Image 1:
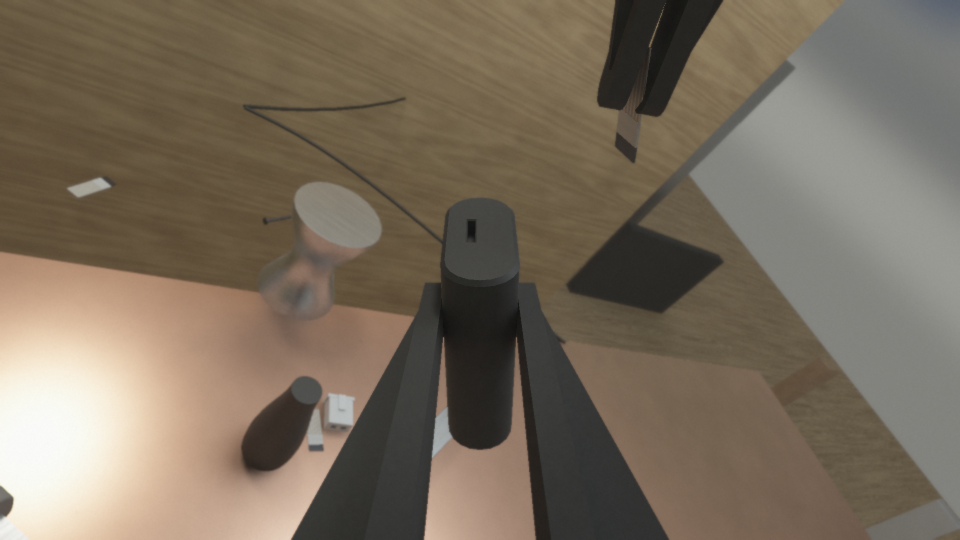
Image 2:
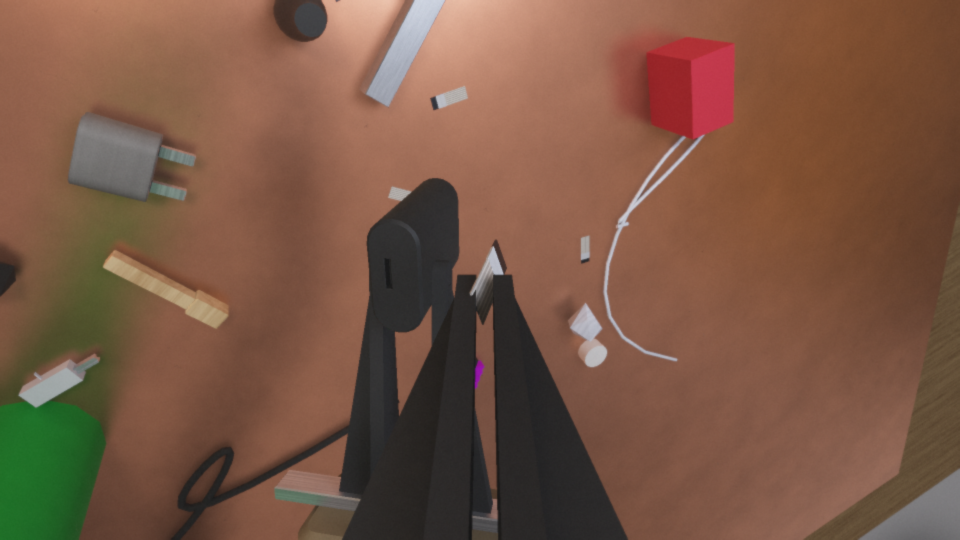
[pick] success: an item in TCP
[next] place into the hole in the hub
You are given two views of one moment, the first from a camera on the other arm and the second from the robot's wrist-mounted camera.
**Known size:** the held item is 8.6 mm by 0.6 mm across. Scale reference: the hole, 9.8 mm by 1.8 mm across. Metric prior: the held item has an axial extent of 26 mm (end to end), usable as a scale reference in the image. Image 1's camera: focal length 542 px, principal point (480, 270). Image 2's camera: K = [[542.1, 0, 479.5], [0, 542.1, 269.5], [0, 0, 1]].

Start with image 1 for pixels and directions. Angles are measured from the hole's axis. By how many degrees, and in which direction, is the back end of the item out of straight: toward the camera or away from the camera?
7.3°, toward the camera
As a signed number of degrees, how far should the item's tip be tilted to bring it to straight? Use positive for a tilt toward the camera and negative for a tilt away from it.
+7.3°
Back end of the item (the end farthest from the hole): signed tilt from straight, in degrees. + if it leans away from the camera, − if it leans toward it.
-7.3°
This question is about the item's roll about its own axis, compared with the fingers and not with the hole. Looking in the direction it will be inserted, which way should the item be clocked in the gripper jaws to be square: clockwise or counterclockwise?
Clockwise
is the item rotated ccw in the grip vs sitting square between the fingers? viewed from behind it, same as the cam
yes
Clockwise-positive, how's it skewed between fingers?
-19.1°
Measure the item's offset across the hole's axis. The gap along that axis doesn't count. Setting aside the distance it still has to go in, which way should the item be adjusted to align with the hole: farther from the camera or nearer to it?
Nearer
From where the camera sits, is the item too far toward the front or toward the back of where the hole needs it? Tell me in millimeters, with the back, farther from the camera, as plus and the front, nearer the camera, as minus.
+19 mm
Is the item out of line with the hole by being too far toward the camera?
No
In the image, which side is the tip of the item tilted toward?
Right
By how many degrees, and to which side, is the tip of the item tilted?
2.5° to the right
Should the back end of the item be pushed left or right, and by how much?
Right, 2.5°
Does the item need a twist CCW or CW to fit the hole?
It needs a 17.8° twist CW.
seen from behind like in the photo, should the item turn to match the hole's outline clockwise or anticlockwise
clockwise
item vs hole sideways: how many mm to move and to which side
34 mm, left
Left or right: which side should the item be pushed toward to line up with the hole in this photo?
left
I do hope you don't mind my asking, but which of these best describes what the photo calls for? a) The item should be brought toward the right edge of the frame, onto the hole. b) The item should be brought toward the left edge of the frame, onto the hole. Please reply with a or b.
b
